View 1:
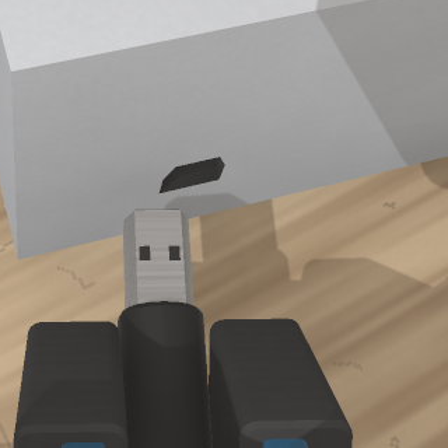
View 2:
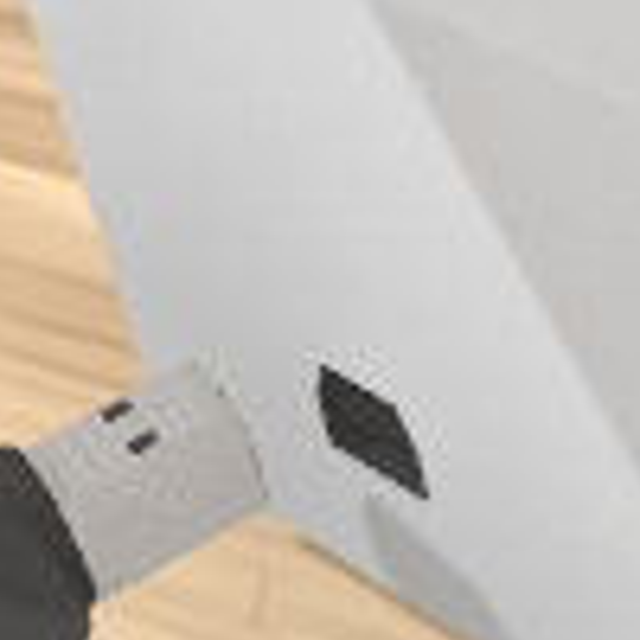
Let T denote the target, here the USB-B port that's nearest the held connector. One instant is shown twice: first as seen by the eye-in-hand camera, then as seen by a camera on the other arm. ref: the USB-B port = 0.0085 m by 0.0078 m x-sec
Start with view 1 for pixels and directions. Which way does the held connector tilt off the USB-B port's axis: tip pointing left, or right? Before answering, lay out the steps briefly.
Tip at (155, 219)
20 mm back along its center line: (163, 384)
If it were straight, that would be at (206, 379)
The difference has a component of 42.3 px left
At about 8.75 px/mm, that's 42.3 / 8.75 = 4.8 mm
Its rear end leans asin(4.8 / 20) = 14° that way, so its tip points right
Final answer: Right
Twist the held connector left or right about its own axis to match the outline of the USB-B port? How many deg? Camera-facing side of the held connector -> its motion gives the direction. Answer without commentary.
Right, 3 degrees
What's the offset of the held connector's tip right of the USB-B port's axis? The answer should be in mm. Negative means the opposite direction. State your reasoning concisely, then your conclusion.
Tip at (155, 219), USB-B port at (193, 174)
Gap along the axis ≈ 5.0 mm
Pushed straight in, it lands at (144, 183)
Its miss has a component of 49.5 px left
Scale that way ≈ 7.8 px/mm
Offset = 49.5 / 7.8 = 6.3 mm
Final answer: -6.3
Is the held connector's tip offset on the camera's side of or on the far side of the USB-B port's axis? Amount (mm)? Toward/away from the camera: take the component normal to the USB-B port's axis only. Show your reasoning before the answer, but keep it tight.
View 1: tip at (155, 219), USB-B port at (193, 174)
View 2: tip at (228, 424), USB-B port at (368, 429)
Let g be the gap along the axis, d the offset away from view 1's camera, and s the offset to the right in view 1
s ≈ -6.3 mm
In view 1 it looks 3.8 mm out along the axis: 0.93 g + 0.36 d + 0.01 s = 3.8
In view 2 it looks -5.8 mm across the axis (down is positive): 0.8 d + 0.6 s = -5.8
Solving: g = 5.1 mm, d = -2.5 mm
Final answer: Camera's side, 2.5 mm
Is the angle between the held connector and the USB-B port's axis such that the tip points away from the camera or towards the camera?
Away
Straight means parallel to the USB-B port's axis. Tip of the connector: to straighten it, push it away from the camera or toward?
Toward
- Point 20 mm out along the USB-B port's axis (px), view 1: (245, 323)
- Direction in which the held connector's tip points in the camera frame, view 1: [-0.02, -0.86, 0.52]
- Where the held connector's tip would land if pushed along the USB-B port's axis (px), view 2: (287, 374)
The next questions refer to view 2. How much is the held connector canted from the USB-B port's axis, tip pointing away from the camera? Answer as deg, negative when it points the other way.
-9
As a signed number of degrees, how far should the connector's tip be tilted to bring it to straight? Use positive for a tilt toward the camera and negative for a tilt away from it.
-9°
